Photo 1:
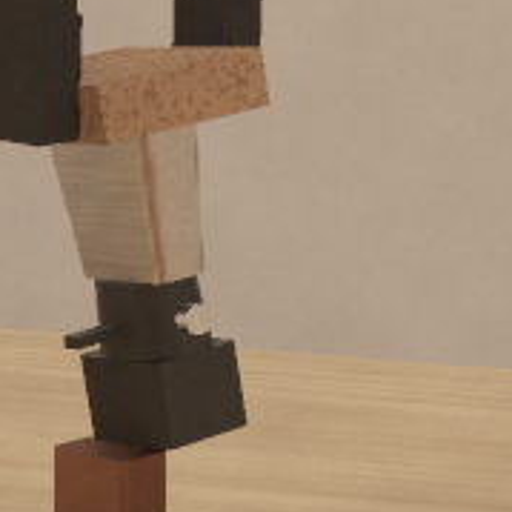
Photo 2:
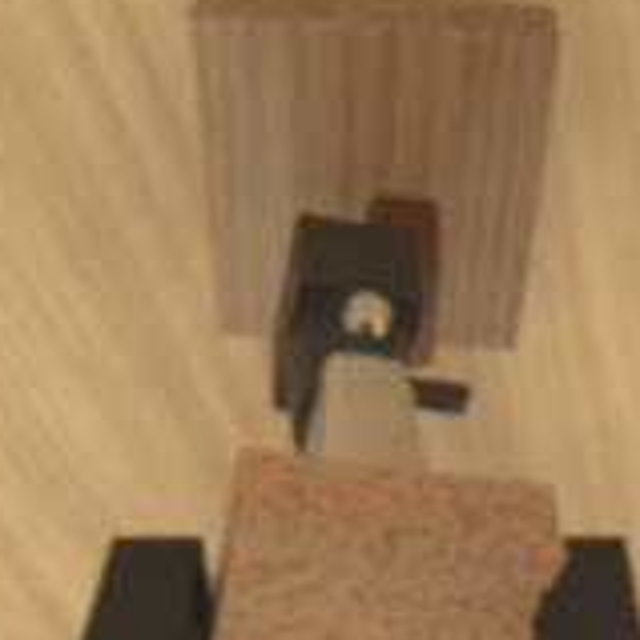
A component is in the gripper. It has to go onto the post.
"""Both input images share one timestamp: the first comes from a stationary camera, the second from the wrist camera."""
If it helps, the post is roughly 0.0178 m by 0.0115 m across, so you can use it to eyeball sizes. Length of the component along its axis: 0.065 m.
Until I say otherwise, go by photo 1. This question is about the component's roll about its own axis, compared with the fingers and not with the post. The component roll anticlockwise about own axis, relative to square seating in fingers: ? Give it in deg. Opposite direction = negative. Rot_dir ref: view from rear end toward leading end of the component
-15
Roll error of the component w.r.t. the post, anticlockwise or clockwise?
clockwise
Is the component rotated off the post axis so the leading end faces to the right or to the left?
right
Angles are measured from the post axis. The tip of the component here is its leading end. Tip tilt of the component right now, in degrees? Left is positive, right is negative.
-9°
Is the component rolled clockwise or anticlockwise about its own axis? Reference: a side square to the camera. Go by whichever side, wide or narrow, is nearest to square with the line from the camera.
anticlockwise
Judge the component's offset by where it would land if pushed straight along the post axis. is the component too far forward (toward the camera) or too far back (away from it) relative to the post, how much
too far back, 2 mm
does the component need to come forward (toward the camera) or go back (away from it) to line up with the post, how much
forward, 2 mm
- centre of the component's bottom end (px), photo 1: [170, 432]
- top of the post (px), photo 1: [109, 448]
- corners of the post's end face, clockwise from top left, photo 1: [48, 446], [95, 434], [170, 449], [124, 462]
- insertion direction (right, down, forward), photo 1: [-0.02, 0.98, 0.18]
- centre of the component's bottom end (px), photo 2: [341, 288]
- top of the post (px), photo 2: [399, 319]
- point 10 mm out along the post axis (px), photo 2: [398, 357]
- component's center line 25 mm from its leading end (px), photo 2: [348, 408]
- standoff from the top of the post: 2 mm
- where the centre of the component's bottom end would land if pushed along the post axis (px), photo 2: [342, 280]
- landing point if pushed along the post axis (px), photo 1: [170, 444]
